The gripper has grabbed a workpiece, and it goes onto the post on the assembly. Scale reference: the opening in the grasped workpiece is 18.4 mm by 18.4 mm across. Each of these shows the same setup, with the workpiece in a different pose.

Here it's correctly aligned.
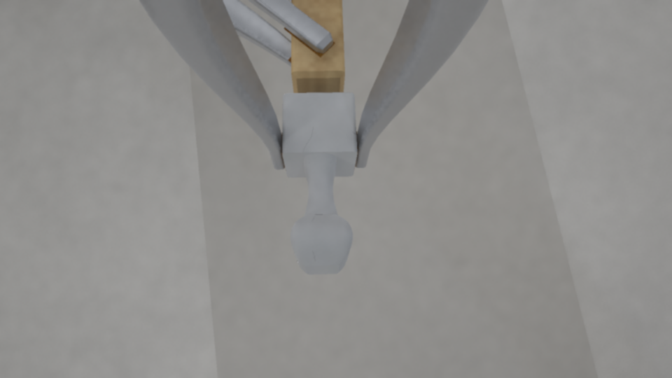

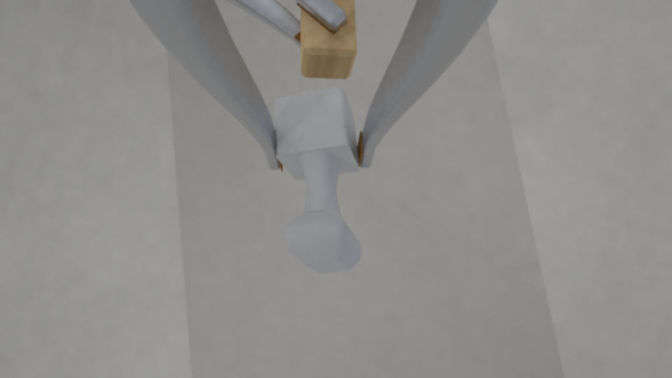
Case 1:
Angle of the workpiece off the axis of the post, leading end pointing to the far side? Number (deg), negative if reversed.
3.3
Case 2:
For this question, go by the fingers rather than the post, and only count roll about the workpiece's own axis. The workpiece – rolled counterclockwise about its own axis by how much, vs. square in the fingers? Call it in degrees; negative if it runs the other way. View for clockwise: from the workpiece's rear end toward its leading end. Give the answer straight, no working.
13.4
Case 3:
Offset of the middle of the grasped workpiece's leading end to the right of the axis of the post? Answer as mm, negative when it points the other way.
-4.4
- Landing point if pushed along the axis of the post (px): (315, 72)
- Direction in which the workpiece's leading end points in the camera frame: [-0.08, -0.94, 0.34]

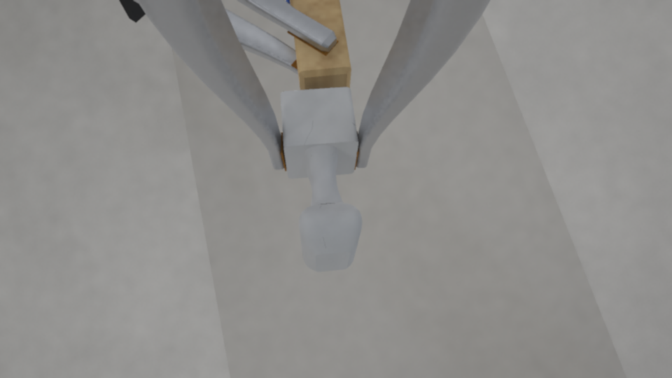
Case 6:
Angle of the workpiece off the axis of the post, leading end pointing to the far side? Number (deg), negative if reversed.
2.4
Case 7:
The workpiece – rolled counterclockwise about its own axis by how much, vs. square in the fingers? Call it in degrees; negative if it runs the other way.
-0.6
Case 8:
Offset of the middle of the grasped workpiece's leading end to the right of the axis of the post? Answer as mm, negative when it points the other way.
-4.5
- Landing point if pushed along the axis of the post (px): (313, 89)
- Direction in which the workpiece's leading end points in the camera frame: [-0.11, -0.91, 0.40]

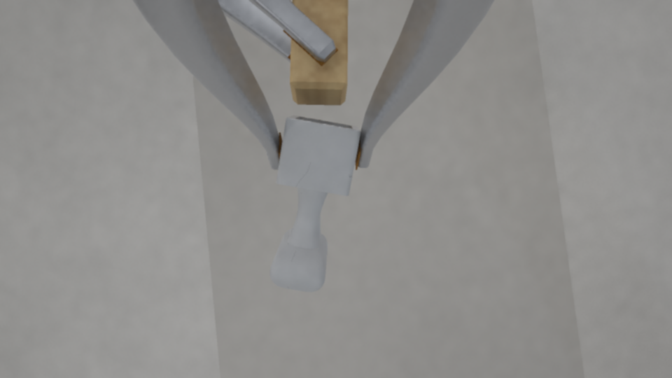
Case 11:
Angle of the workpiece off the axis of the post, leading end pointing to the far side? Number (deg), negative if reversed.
-20.4
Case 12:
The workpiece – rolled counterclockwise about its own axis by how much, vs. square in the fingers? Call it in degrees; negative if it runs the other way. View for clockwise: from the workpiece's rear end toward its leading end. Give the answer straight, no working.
2.5
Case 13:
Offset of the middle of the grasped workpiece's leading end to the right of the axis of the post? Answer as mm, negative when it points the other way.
2.1
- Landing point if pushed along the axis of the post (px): (325, 98)
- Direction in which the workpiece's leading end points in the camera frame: [0.17, -0.97, -0.19]

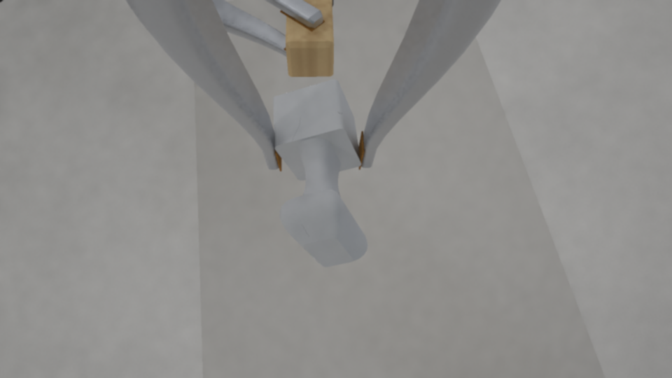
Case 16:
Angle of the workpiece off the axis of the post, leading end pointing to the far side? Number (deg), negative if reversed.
-0.7
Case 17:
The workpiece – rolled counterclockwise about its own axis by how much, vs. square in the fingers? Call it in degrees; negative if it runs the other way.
18.1
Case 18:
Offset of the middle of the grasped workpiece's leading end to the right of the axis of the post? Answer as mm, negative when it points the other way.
1.5
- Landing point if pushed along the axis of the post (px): (314, 59)
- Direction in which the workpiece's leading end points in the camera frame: [-0.10, -0.86, 0.50]

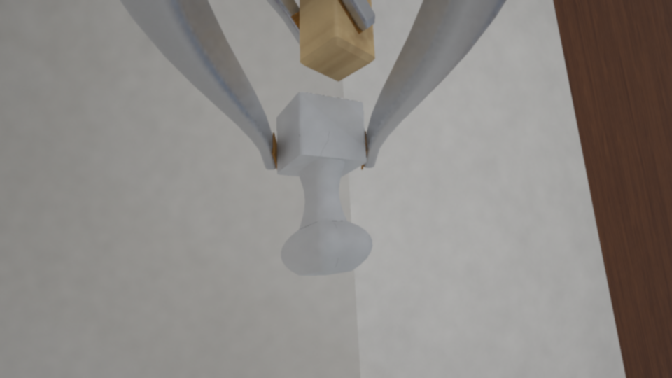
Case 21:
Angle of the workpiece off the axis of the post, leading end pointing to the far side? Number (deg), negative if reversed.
-3.9
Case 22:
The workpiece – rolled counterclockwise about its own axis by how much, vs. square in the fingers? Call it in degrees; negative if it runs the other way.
-24.1
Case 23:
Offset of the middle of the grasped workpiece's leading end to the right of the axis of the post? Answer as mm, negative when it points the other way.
-6.7
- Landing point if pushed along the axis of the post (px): (318, 87)
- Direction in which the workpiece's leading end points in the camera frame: [-0.04, -0.97, 0.24]
